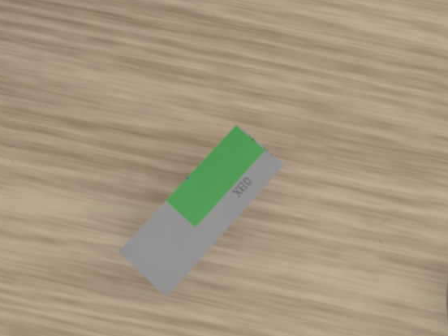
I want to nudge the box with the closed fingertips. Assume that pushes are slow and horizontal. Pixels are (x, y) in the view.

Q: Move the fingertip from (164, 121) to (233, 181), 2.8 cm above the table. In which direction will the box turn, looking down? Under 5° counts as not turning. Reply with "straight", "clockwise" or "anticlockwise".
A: clockwise
